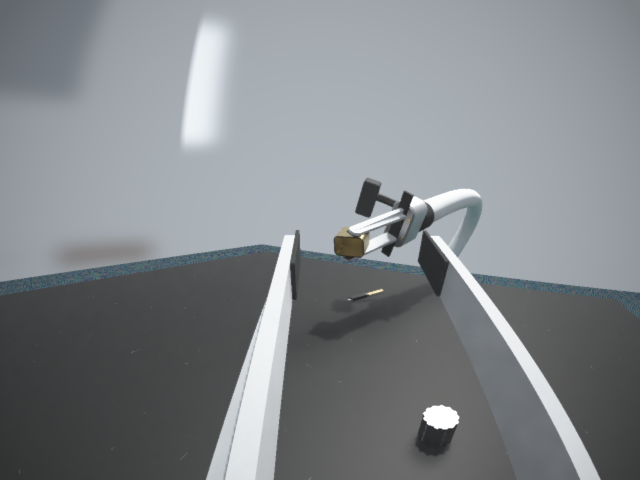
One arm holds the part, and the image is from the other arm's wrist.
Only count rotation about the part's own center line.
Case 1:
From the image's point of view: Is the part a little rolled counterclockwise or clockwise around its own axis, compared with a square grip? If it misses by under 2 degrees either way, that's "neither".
Counterclockwise

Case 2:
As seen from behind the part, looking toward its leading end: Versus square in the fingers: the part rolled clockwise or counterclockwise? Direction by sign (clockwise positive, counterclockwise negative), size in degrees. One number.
+19

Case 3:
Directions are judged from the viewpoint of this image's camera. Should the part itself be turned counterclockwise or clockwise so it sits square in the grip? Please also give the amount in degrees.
19 degrees clockwise

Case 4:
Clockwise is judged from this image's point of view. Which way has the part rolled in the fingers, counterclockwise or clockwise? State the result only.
Counterclockwise
